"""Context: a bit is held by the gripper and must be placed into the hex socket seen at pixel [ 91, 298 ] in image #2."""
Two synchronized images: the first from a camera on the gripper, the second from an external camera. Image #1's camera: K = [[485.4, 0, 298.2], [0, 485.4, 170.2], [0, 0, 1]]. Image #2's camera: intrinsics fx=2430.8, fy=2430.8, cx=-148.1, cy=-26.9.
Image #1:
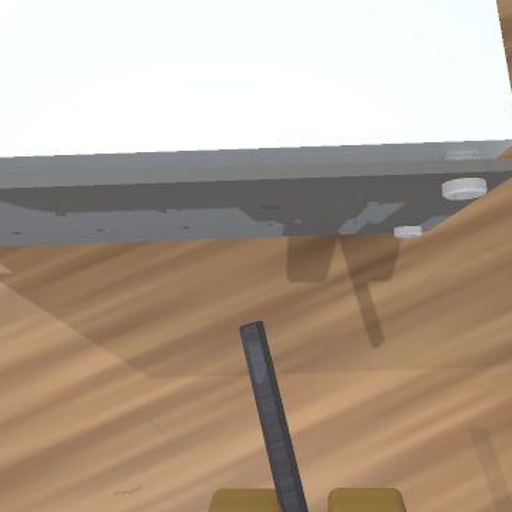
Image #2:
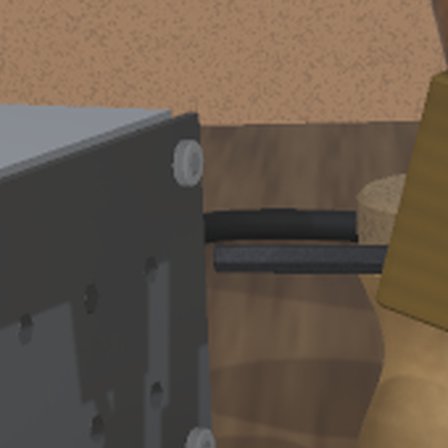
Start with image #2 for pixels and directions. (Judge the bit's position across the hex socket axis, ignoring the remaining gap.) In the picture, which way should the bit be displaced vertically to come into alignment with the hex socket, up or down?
Down
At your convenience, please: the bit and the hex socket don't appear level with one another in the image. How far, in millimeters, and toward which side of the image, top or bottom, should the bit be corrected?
Toward the bottom, 5.6 mm
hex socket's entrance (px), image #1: x=271, y=207
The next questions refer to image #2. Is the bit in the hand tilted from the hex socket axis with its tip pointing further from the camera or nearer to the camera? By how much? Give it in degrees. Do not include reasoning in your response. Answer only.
13° nearer
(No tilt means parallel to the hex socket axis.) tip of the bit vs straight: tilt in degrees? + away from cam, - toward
-13°
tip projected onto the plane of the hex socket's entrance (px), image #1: x=249, y=199
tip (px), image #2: x=215, y=258
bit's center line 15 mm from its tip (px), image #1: x=278, y=443
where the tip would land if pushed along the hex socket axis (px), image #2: x=78, y=249
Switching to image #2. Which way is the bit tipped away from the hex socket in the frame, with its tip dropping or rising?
dropping
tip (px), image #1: x=250, y=323
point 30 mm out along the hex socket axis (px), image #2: x=336, y=318
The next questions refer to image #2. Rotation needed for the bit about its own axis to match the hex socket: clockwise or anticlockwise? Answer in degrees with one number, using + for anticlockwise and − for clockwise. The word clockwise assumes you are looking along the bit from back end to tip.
0
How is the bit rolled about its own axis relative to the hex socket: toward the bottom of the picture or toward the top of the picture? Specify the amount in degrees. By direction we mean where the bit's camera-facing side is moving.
0°
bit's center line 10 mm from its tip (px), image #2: x=305, y=259
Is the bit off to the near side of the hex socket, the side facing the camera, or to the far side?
near
